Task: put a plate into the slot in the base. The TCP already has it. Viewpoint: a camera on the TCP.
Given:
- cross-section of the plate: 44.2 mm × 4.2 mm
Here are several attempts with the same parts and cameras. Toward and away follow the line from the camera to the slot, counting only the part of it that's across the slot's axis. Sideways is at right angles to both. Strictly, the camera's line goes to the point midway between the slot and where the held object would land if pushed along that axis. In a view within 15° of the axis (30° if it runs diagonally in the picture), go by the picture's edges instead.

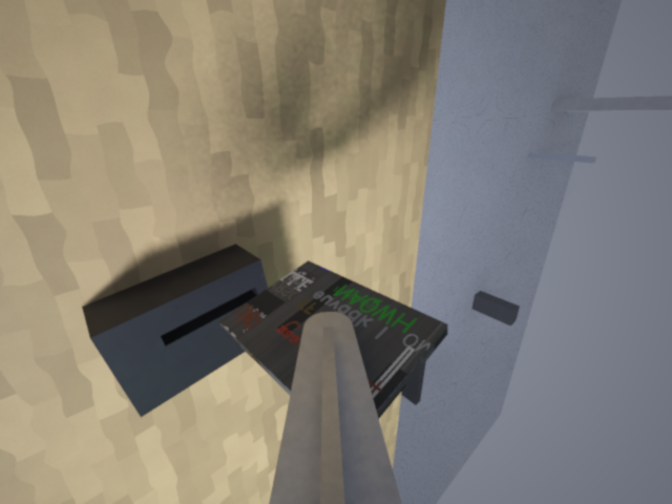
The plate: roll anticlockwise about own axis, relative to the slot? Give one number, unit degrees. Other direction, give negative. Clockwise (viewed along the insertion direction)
6
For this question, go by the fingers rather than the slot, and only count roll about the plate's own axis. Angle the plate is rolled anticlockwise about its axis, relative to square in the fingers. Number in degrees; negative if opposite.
11
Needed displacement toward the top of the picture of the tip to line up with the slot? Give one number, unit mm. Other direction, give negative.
-22
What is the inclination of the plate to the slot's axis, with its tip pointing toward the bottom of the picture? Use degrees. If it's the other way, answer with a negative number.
2
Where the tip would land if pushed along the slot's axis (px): [237, 268]
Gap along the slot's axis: 29 mm

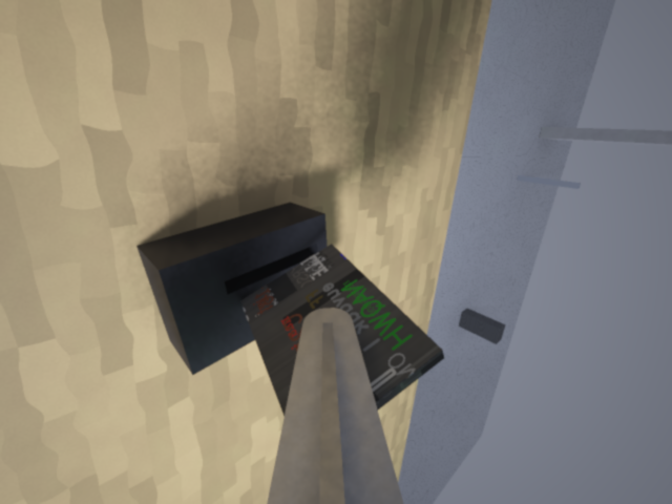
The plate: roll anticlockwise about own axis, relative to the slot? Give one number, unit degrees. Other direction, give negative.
22
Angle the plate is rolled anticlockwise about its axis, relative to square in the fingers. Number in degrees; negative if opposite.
21
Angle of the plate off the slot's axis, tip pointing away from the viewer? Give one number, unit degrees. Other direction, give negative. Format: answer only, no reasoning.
8
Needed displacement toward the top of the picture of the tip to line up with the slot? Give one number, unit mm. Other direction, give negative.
0
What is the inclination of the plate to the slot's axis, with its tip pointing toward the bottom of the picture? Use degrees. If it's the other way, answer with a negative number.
-15
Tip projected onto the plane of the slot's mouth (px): [280, 269]
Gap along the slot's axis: 7 mm

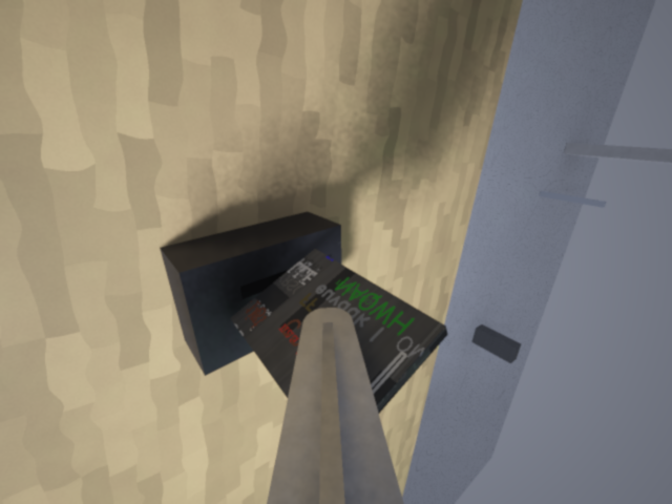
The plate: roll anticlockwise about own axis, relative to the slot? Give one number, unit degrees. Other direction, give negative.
25
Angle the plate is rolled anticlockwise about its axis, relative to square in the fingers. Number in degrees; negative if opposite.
23
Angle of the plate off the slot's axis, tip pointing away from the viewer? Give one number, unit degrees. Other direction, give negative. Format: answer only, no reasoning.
2
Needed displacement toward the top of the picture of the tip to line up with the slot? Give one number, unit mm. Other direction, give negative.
7
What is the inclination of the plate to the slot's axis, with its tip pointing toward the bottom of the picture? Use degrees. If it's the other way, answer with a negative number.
-2
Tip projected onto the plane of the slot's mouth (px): [272, 281]
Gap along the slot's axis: 4 mm
